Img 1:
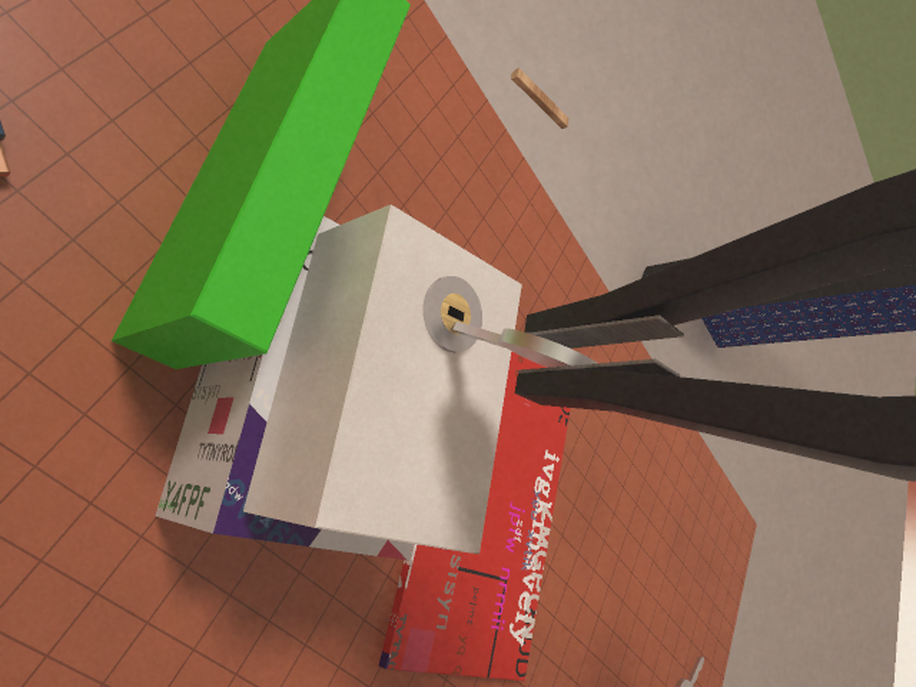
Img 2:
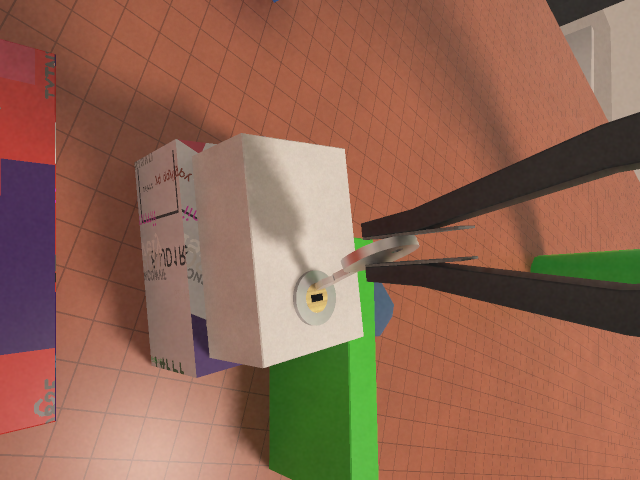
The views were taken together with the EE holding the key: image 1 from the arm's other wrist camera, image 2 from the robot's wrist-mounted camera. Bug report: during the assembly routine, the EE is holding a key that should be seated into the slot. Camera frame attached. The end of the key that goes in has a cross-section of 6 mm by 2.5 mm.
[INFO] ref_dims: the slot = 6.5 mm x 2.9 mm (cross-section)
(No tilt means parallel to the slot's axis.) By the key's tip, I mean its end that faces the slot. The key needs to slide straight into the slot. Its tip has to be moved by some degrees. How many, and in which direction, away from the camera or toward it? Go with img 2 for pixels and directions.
6 degrees, toward the camera.
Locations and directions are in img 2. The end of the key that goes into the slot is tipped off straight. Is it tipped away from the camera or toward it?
away
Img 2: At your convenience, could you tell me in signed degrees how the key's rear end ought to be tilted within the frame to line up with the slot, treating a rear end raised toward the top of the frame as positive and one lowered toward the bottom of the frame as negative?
-17°
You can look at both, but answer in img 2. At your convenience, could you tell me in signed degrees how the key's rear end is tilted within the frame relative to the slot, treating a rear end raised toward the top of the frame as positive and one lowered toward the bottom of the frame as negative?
+17°
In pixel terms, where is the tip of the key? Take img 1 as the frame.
(454, 326)
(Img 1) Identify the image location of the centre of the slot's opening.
(456, 313)
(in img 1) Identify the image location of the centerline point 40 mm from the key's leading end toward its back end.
(561, 359)
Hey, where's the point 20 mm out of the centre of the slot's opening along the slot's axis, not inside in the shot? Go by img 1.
(507, 304)
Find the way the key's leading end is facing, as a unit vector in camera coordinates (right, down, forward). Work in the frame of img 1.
[-0.65, -0.22, 0.73]
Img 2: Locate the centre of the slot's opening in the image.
(317, 297)
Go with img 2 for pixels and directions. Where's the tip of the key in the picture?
(317, 287)
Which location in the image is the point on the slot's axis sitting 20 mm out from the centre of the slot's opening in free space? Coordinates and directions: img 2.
(354, 297)
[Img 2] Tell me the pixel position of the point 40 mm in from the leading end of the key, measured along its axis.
(385, 251)
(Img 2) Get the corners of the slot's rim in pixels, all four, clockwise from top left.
(310, 295), (322, 293), (323, 300), (311, 302)
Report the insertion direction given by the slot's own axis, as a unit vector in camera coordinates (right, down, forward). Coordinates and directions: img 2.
[-0.70, 0.09, 0.71]
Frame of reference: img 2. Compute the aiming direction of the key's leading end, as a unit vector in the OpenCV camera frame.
[-0.59, 0.39, 0.71]
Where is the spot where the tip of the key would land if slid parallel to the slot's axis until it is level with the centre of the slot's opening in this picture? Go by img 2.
(316, 287)
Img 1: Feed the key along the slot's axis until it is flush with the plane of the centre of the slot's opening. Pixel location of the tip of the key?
(453, 327)
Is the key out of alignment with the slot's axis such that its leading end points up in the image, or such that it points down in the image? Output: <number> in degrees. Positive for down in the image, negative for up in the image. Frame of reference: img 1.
-17
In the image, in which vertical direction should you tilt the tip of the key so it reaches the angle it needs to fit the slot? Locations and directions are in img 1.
Down
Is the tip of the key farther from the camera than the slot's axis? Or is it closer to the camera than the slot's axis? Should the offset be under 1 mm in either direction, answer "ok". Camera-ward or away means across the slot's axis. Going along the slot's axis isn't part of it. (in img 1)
closer
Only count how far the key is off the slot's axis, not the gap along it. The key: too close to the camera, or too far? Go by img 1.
Too close
